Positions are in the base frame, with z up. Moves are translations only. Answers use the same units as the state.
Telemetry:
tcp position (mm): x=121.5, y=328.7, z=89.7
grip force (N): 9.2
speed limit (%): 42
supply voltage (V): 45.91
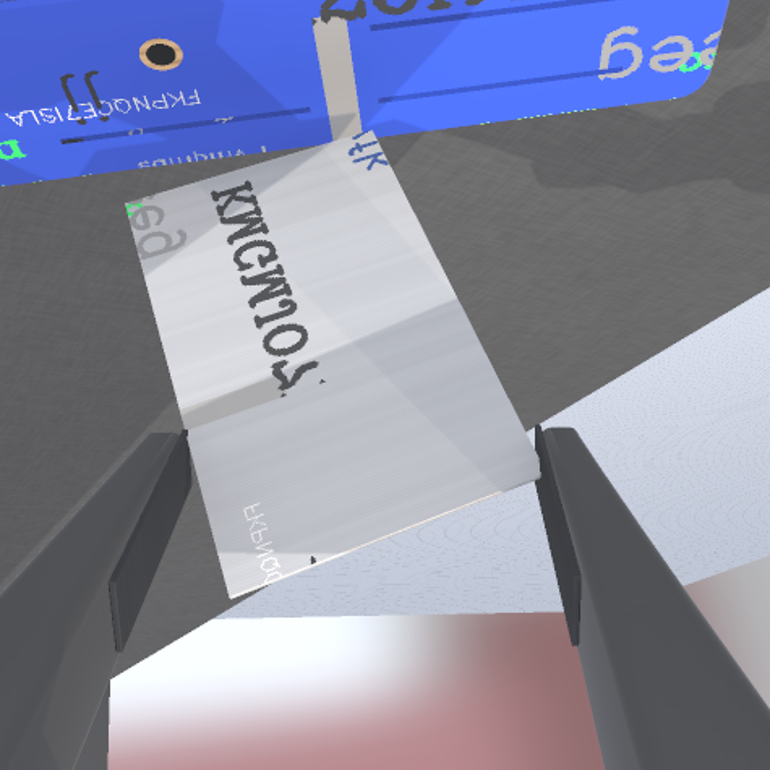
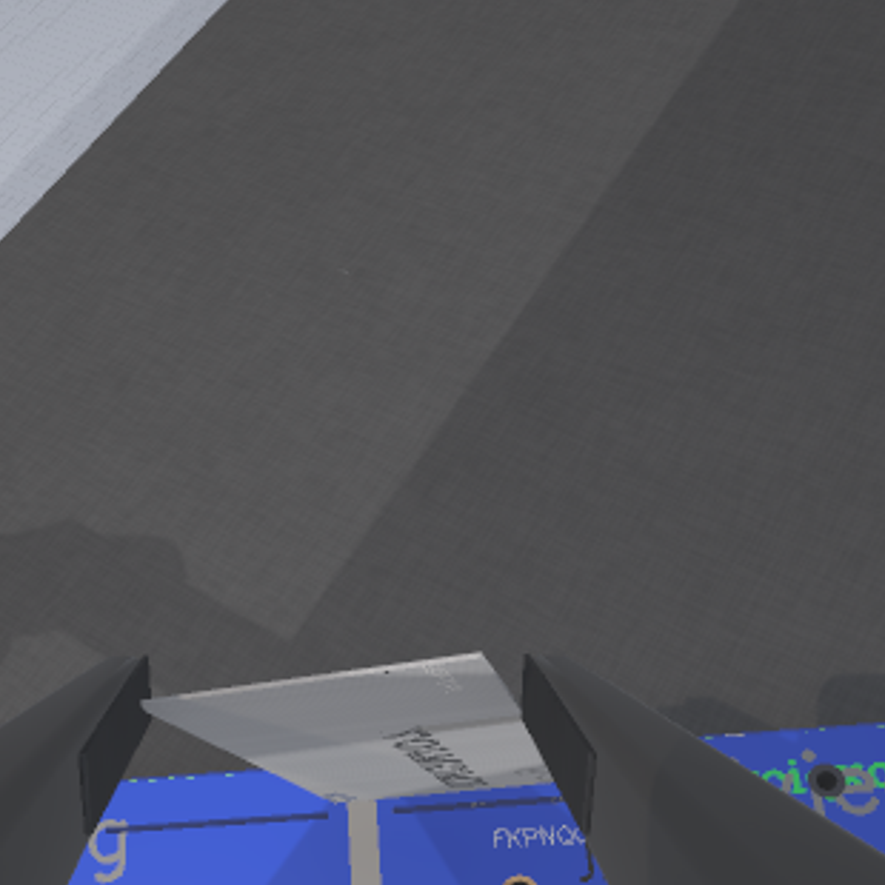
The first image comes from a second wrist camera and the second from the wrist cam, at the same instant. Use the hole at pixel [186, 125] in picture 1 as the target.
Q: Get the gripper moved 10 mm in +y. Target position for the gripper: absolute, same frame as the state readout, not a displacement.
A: x=121.5, y=338.7, z=89.7
